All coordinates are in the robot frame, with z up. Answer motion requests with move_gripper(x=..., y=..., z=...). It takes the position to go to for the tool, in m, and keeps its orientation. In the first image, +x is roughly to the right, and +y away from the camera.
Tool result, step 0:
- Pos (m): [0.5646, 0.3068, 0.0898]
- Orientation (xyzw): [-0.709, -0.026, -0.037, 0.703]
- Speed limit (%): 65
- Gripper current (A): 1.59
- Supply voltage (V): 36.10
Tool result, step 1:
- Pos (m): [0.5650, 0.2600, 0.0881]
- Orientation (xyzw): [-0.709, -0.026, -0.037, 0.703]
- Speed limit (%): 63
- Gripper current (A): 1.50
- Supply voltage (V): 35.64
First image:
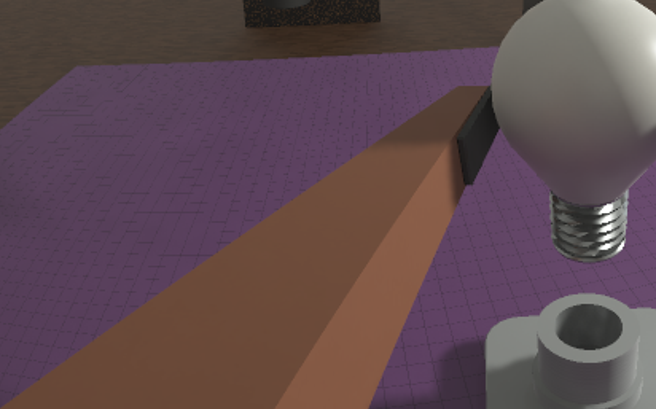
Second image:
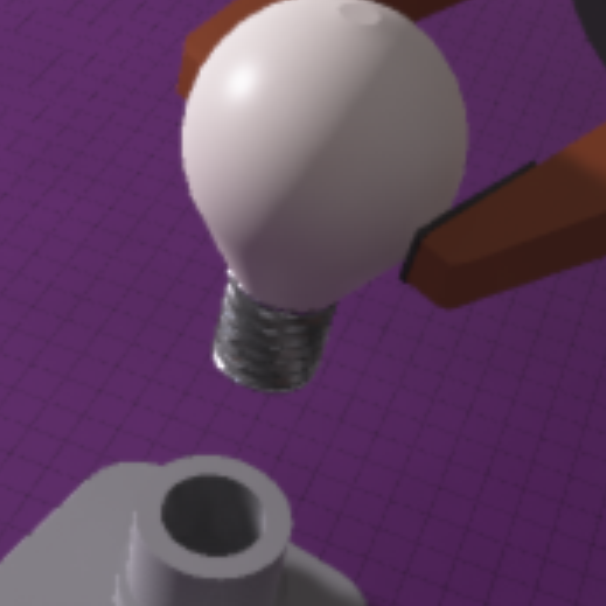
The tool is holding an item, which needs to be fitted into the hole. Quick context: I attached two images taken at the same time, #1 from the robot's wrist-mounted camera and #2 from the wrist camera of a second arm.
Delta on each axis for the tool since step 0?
[0.0004, -0.0468, -0.0017]
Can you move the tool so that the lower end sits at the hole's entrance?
move_gripper(x=0.5651, y=0.2658, z=0.0545)
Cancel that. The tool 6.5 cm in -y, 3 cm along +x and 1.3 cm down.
move_gripper(x=0.5950, y=0.1950, z=0.0751)
